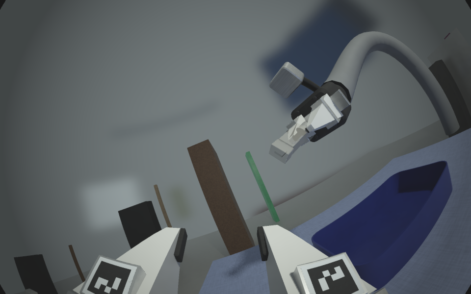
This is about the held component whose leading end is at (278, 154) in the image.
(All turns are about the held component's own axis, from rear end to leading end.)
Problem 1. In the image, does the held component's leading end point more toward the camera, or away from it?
toward

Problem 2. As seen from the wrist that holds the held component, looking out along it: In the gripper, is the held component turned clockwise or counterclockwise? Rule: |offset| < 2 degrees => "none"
clockwise
